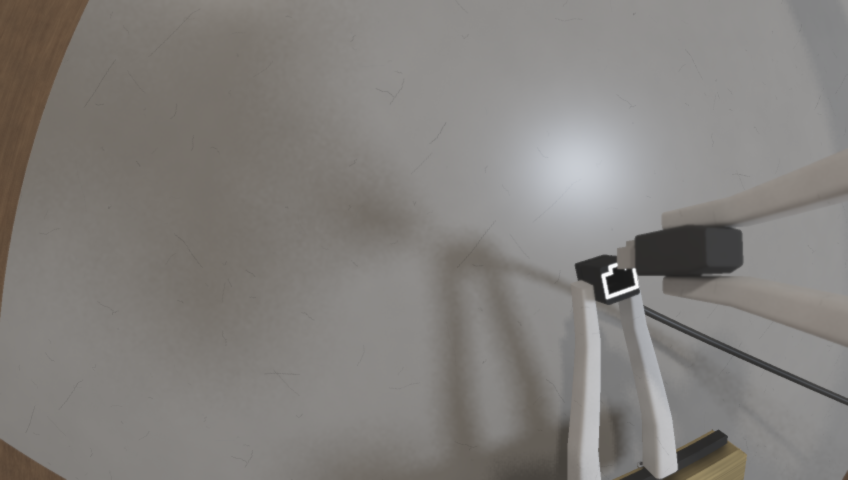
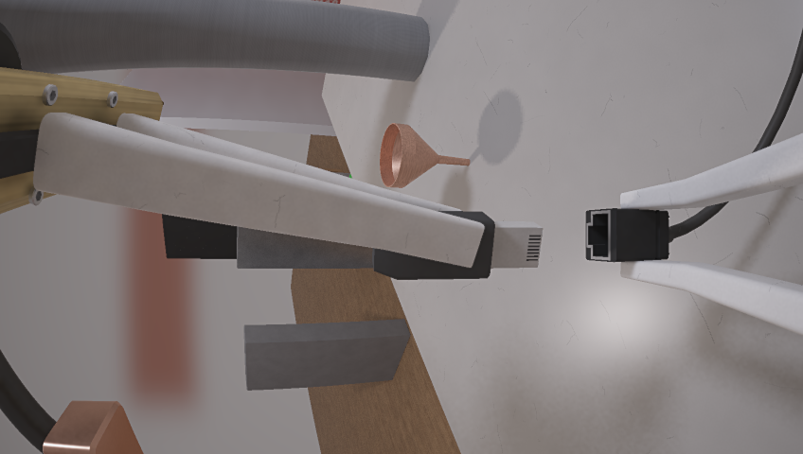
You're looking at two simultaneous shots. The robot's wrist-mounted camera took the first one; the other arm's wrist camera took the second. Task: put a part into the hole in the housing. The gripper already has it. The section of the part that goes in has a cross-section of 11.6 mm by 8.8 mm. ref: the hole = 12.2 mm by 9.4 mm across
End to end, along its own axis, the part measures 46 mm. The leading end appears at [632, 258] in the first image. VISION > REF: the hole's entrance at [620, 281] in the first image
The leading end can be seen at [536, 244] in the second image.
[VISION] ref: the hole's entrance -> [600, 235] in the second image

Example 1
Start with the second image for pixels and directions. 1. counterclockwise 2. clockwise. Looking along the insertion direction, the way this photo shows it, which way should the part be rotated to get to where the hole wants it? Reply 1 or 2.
1
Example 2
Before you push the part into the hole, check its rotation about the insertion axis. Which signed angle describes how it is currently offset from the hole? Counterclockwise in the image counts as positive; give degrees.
-16°
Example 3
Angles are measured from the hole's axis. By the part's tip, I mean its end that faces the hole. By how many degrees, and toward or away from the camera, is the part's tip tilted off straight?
7 degrees, toward the camera.
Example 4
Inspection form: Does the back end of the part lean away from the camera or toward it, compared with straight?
The back end leans 7° away from the camera.
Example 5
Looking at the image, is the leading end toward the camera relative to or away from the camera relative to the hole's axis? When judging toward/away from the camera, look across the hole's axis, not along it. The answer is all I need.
away
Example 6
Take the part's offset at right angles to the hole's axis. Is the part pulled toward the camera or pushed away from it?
pushed
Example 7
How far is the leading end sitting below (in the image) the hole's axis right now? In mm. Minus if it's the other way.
+2.4
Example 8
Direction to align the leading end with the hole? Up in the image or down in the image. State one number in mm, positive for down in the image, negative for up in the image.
-2.4
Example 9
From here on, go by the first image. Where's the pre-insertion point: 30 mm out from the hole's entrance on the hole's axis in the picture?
[668, 291]
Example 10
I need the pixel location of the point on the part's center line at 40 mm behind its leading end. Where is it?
[710, 249]
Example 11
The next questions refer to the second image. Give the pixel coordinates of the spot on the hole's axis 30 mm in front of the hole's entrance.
[508, 235]
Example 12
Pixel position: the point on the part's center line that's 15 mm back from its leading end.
[486, 244]
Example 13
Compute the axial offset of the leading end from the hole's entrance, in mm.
15.7 mm
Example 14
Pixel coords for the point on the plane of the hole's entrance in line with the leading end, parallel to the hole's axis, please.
[579, 243]
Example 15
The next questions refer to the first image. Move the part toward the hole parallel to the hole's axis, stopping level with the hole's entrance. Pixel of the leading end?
[609, 256]
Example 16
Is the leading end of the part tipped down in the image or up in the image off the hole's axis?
down
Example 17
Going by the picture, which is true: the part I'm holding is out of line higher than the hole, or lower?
higher
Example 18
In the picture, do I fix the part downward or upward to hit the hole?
Fix it downward in the picture.
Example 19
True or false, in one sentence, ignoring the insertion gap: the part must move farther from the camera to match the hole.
True, it must move farther from the camera.
